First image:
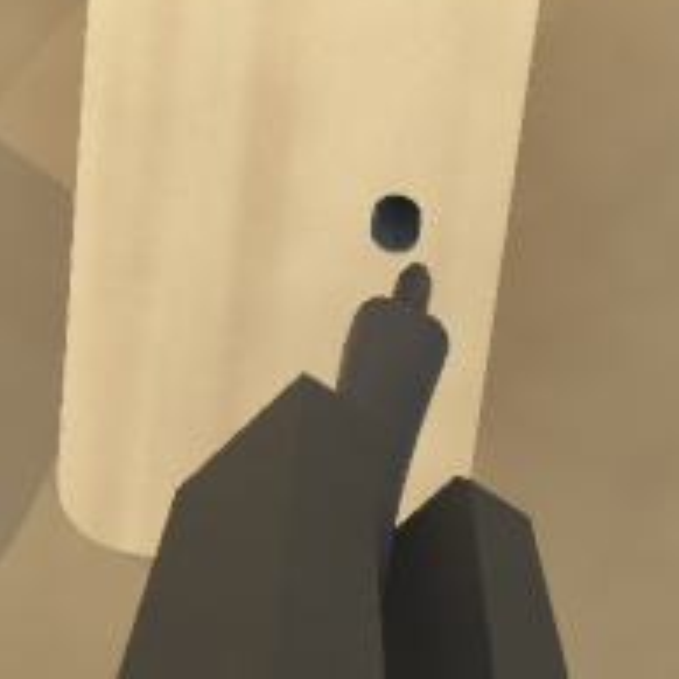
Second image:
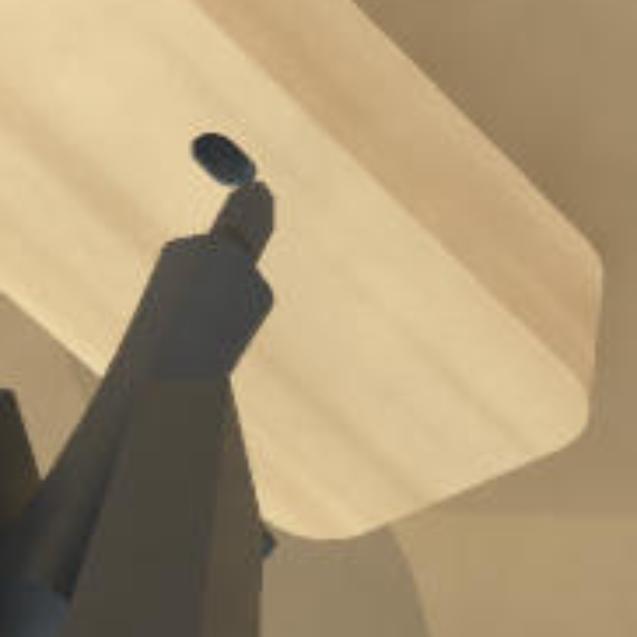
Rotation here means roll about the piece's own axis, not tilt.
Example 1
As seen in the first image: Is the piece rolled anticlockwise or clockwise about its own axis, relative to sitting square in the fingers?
Anticlockwise
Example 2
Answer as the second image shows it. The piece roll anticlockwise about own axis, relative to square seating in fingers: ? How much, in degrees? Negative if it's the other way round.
23
